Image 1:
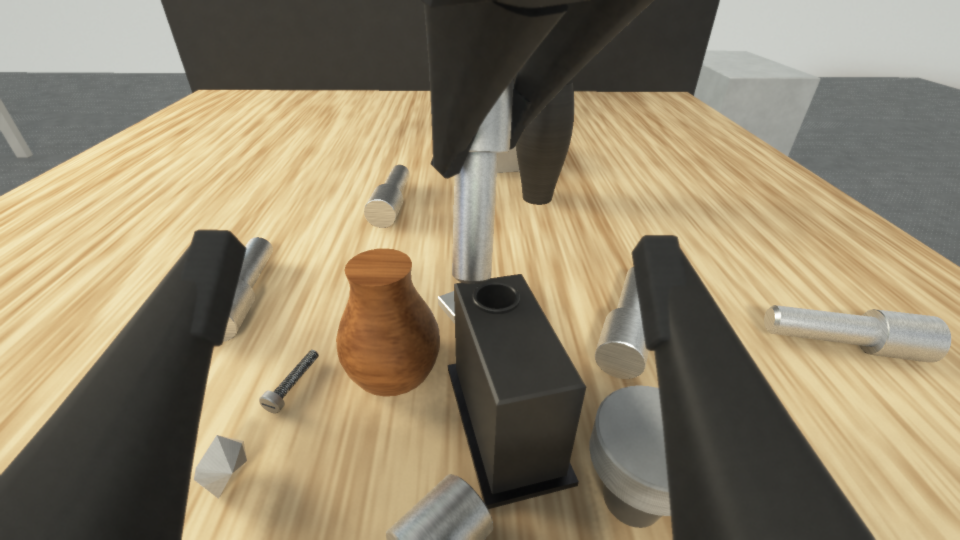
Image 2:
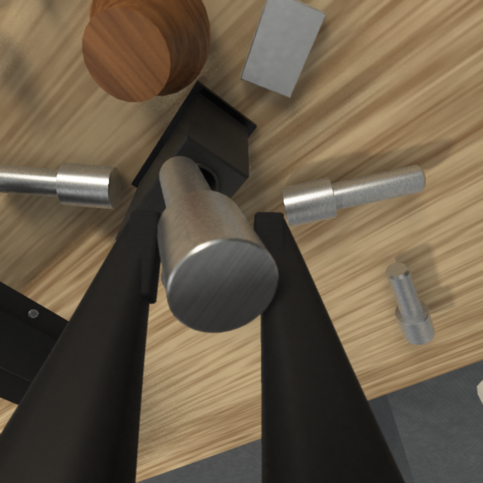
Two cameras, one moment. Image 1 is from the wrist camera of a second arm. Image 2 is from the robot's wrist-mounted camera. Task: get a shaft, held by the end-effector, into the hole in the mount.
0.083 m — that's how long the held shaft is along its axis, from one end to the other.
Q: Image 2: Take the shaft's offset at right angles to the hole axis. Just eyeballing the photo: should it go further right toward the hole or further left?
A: It should go further right.

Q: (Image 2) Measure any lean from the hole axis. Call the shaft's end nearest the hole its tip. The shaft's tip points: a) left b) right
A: a

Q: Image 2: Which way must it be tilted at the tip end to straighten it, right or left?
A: right

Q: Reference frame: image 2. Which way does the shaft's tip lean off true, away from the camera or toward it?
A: Away

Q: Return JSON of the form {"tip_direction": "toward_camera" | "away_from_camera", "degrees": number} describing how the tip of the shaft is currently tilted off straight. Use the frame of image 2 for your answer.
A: {"tip_direction": "away_from_camera", "degrees": 14}

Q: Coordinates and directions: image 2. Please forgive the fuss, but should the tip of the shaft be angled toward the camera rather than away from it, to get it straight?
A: Yes

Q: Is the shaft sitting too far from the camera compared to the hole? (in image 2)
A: No

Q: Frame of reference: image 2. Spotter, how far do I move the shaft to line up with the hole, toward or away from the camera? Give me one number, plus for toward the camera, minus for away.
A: -7 mm
